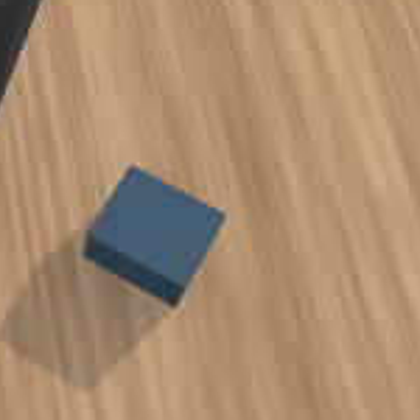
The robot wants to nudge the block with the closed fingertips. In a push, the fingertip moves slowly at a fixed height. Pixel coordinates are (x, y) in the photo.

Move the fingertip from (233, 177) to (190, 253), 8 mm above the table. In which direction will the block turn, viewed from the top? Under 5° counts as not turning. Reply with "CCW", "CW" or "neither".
CW
